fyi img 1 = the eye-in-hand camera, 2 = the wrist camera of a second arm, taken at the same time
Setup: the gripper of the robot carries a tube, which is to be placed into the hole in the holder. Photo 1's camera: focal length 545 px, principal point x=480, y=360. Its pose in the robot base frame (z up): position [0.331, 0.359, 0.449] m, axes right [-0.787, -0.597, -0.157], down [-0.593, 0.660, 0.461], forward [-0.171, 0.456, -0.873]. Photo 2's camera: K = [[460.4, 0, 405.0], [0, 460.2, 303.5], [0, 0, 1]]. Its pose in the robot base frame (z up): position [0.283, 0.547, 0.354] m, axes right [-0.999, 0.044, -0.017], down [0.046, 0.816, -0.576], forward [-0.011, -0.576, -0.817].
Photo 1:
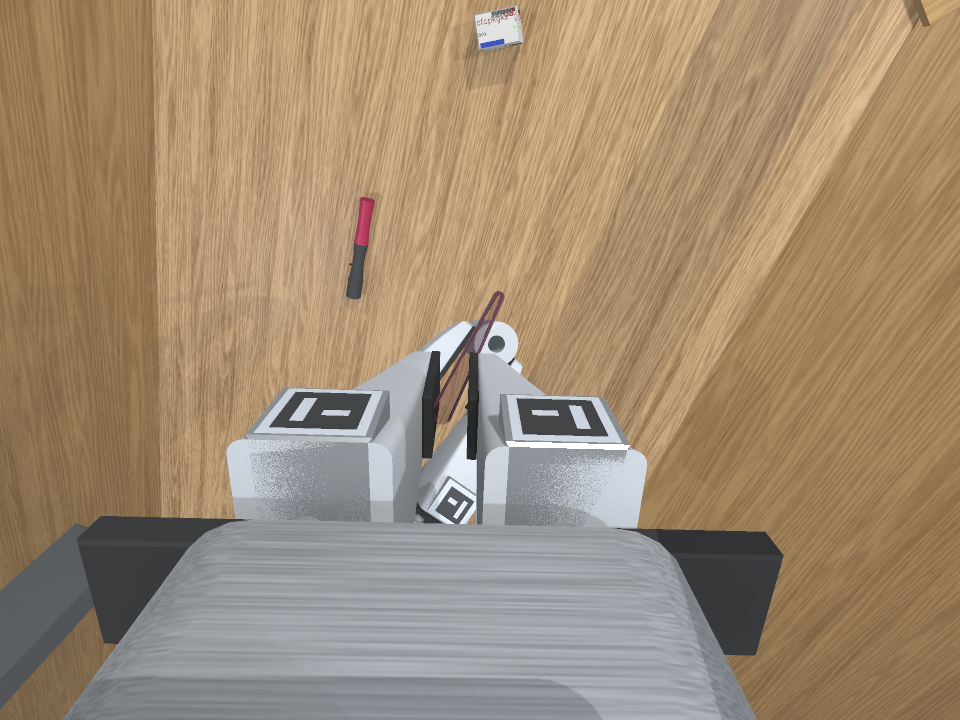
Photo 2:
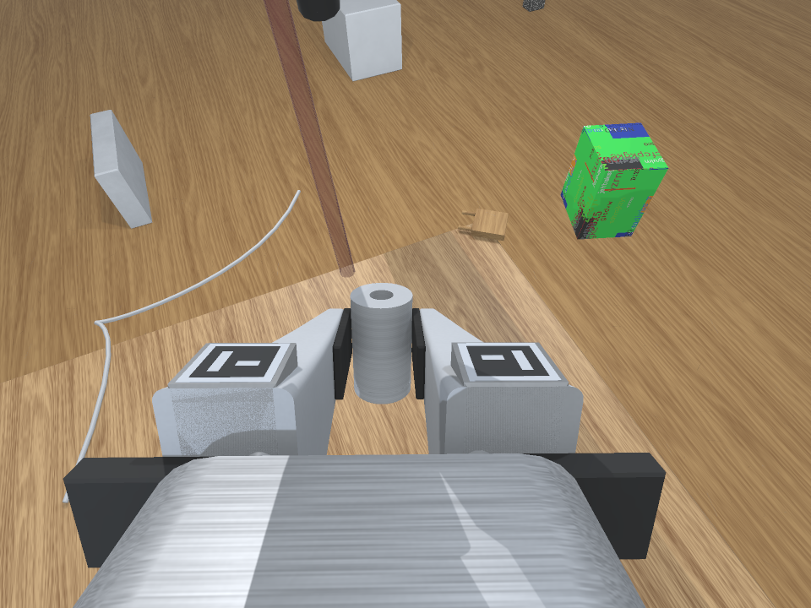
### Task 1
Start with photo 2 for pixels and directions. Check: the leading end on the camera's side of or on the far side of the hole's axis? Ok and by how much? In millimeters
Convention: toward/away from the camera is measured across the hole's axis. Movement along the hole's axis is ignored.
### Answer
far side, 17.4 mm
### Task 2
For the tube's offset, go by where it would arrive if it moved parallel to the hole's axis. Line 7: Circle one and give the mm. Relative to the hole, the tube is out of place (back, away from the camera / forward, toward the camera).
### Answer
Back, away from the camera, 17.4 mm
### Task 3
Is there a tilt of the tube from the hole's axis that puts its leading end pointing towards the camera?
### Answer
no
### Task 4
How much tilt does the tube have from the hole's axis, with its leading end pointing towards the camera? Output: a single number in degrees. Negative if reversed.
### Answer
-22.5
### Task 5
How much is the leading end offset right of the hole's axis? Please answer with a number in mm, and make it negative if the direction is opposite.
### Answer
-11.0
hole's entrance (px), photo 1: x=496, y=344
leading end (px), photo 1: x=498, y=297
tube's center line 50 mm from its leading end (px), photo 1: x=482, y=330
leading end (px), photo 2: x=347, y=272
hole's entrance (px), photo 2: x=381, y=294
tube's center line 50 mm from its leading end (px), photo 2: x=312, y=140
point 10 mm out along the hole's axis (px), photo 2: x=381, y=265
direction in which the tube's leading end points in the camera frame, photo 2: [0.09, 0.66, 0.75]
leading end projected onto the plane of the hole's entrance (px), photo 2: x=347, y=275
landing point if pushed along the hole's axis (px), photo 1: x=497, y=297
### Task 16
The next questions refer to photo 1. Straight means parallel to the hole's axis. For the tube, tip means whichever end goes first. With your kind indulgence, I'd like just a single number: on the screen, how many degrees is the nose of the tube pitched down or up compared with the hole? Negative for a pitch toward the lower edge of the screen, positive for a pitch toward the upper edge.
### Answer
+13.6°
